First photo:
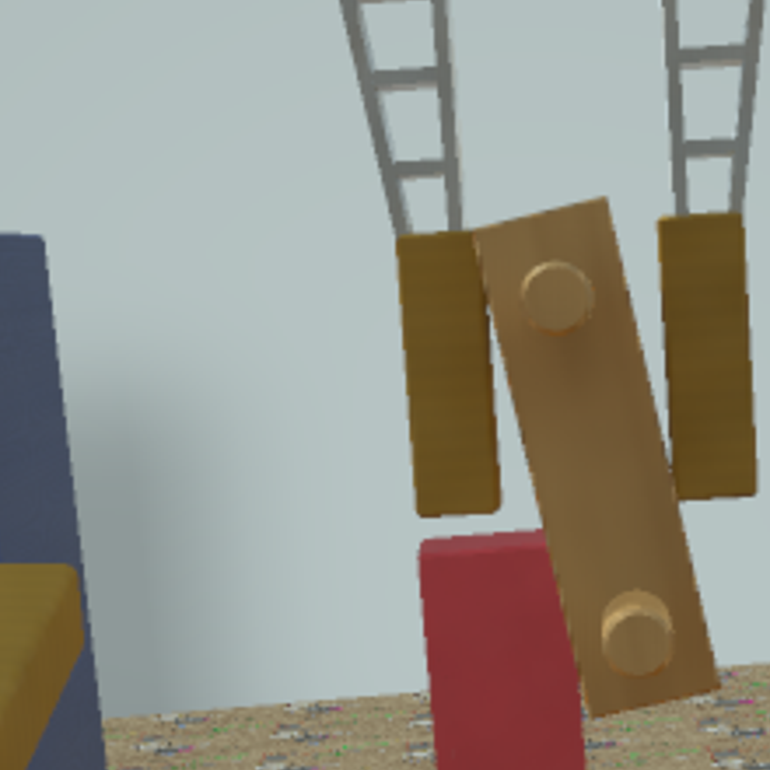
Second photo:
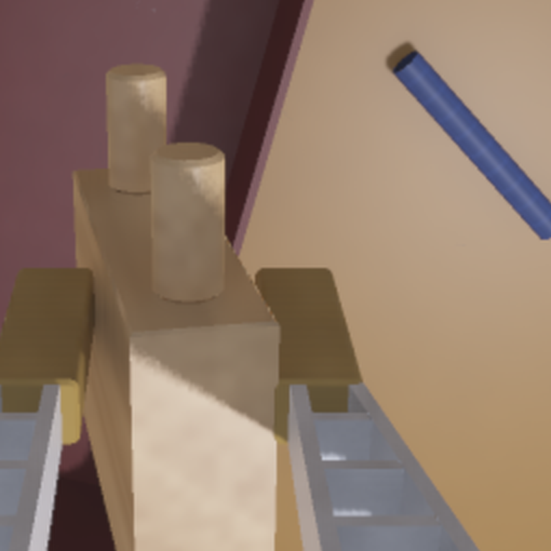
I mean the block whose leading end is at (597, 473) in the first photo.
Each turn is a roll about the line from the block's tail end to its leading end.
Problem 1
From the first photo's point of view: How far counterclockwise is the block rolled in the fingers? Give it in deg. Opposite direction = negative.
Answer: 10
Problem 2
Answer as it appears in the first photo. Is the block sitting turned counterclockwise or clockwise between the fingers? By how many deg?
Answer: counterclockwise, 10°
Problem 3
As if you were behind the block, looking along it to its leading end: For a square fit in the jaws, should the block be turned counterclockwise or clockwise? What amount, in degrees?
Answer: counterclockwise, 10°
